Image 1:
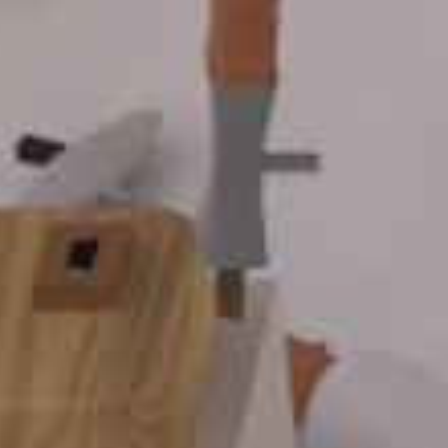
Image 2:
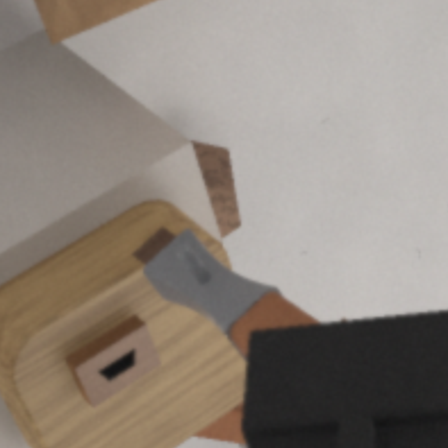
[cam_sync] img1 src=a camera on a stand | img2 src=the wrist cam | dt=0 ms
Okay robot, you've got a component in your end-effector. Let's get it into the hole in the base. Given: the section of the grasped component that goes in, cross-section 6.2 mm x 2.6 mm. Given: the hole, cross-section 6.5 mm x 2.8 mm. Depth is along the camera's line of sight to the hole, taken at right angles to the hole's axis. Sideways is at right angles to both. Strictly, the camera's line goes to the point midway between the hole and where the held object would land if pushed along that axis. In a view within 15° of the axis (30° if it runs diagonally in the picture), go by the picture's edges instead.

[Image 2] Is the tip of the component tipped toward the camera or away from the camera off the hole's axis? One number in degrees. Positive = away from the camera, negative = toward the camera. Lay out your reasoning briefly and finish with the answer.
Tip at (151, 246)
30 mm back along its center line: (260, 324)
If it were straight, that would be at (267, 347)
The difference has a component of 19.5 px toward the camera
At about 5.01 px/mm, that's 19.5 / 5.01 = 3.9 mm
Its back end leans asin(3.9 / 30) = 7° that way, so its tip points away from the camera
Answer: +7

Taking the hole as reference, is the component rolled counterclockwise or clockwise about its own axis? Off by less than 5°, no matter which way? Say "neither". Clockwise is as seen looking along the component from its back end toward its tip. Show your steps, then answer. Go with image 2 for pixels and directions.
Across its tip, its midline runs from (136, 259) to (166, 232)
Matched to the hole, that would run from (134, 256) to (168, 235)
So it's rolled about 13° counterclockwise
Answer: Counterclockwise

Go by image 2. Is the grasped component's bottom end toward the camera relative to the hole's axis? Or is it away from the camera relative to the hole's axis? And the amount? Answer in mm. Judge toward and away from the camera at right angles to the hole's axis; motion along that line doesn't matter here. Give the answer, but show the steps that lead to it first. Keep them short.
Image 2: tip at (151, 246), hole at (119, 366)
Image 1: tip at (227, 306), hole at (82, 253)
Let g be the gap along the axis, d the offset away from image 2's camera, and s the offset downward in image 2
s ≈ -16.5 mm
In image 2 it looks -9.4 mm out along the axis: 0.71 g + 0.71 d + 0.04 s = -9.4
In image 1 it looks 14.7 mm across the axis (right is positive): -0.99 d - 0.11 s = 14.7
Solving: g = 0.7 mm, d = -13.0 mm
Answer: 13.0 mm toward

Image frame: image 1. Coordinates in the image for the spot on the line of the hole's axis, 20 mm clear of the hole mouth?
(63, 94)

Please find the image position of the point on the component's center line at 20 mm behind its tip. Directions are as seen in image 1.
(236, 146)

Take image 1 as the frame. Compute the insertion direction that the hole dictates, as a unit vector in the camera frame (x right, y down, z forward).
[0.07, 0.85, 0.52]

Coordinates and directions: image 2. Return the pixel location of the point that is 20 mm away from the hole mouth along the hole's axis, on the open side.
(189, 435)

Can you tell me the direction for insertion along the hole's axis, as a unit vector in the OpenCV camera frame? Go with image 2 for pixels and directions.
[-0.62, -0.54, 0.58]

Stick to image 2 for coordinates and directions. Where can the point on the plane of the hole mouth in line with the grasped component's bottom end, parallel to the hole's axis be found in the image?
(149, 244)

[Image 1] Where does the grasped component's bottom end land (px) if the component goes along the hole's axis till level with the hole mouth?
(228, 309)

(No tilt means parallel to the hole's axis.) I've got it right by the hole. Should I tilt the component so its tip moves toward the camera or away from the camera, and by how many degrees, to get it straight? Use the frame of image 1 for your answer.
Tip toward the camera, 2°
